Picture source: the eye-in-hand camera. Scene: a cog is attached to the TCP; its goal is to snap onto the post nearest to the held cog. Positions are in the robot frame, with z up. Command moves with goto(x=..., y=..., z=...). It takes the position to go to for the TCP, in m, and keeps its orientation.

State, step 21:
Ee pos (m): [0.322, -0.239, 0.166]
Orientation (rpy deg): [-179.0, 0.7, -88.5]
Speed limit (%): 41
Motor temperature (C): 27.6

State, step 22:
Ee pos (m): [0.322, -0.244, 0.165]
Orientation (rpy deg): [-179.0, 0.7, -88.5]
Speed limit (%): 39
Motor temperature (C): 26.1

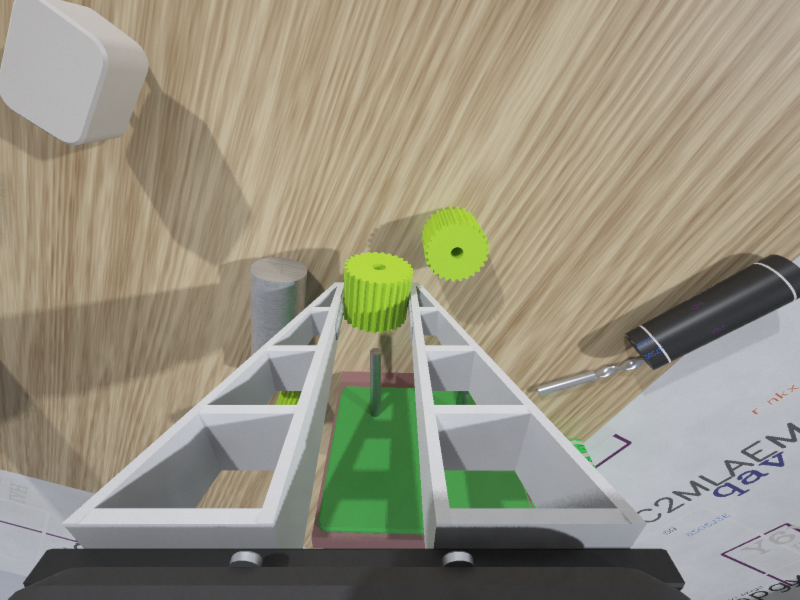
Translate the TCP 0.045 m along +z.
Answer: goto(x=0.322, y=-0.244, z=0.210)
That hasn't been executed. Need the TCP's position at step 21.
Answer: [0.322, -0.239, 0.166]
